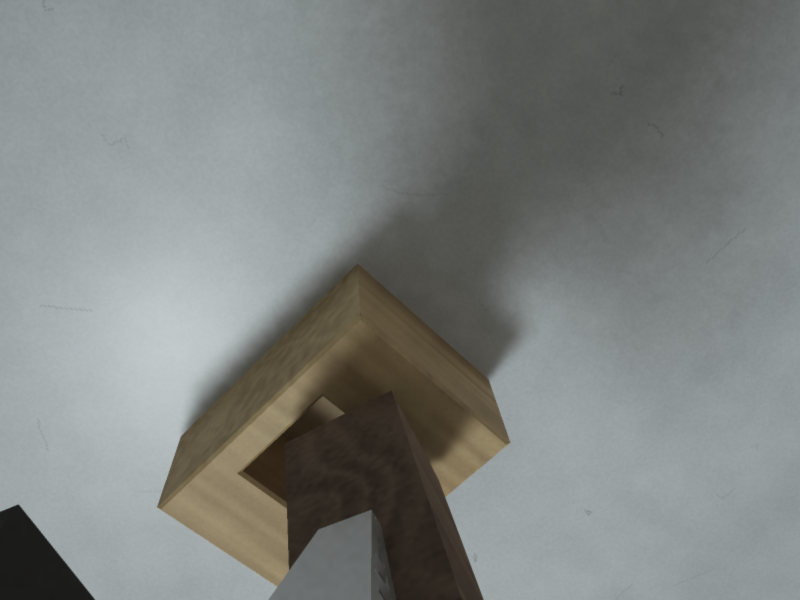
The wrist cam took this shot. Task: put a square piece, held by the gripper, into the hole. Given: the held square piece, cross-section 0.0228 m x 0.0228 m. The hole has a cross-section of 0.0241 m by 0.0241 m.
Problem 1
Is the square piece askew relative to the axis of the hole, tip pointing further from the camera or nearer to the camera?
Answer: Further

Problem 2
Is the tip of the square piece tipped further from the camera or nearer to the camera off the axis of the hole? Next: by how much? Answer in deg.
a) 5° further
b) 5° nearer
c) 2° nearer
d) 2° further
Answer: a

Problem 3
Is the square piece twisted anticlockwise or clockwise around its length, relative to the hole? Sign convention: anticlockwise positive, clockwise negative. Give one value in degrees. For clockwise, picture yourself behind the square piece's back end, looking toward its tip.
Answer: -21

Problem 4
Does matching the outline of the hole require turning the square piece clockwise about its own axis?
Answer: No

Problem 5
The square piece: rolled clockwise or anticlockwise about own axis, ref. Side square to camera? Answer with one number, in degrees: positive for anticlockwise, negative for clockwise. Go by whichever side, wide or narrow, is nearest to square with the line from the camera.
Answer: +15

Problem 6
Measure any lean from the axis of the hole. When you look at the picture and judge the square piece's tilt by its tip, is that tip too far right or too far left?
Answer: The tip is too far left.

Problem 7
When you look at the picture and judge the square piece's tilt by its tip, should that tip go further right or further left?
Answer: The tip should go further right.

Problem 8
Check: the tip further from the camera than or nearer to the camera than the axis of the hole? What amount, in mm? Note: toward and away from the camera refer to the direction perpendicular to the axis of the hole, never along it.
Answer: Nearer, 5.2 mm

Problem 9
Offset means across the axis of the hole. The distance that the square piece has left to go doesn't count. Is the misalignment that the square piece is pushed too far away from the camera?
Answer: No
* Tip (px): [363, 462]
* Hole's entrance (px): [326, 469]
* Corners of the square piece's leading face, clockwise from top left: [284, 443], [391, 390], [438, 480], [337, 530]
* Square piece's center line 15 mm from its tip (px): [373, 505]
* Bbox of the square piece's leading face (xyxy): [284, 390, 438, 530]
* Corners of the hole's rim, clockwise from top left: [242, 472], [322, 397], [408, 466], [329, 534]
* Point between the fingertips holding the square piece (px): [386, 588]
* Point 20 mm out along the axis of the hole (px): [323, 536]
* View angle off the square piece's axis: 32°
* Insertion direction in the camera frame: [-0.07, -0.41, 0.91]
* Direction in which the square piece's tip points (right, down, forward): [-0.16, -0.32, 0.93]
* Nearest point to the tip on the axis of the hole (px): [325, 484]
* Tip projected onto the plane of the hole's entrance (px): [363, 447]
